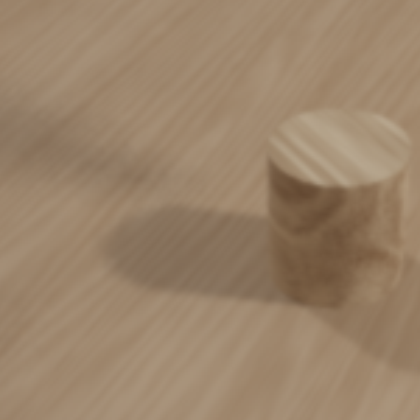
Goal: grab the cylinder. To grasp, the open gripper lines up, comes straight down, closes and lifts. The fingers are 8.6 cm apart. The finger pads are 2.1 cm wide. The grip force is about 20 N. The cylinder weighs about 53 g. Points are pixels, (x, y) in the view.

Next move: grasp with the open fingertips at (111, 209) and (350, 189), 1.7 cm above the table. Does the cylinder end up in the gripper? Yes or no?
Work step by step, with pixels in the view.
Way in: a finger hits the cylinder at (380, 124).
Answer: No
